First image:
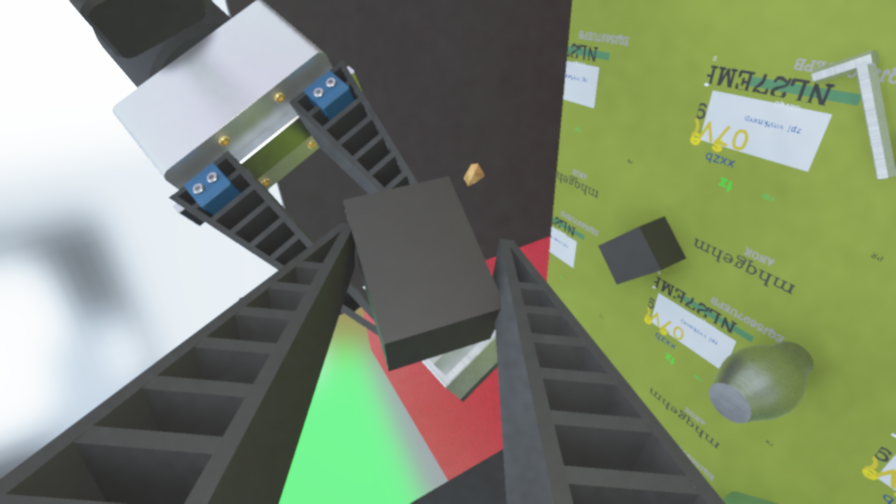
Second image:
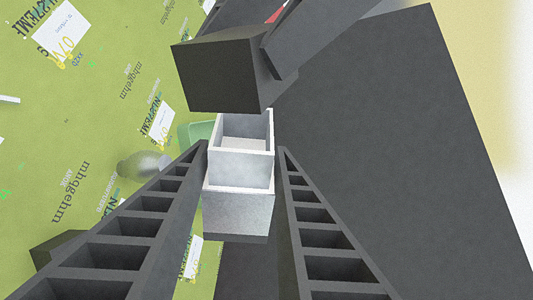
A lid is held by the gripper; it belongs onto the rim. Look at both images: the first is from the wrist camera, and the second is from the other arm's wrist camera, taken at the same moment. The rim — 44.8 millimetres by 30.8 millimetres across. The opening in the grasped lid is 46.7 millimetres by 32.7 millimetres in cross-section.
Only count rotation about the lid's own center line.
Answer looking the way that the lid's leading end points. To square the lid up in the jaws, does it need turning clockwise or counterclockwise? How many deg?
23° clockwise
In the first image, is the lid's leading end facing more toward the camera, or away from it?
Away
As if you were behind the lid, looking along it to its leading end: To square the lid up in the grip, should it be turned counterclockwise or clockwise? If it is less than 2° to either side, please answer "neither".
Clockwise
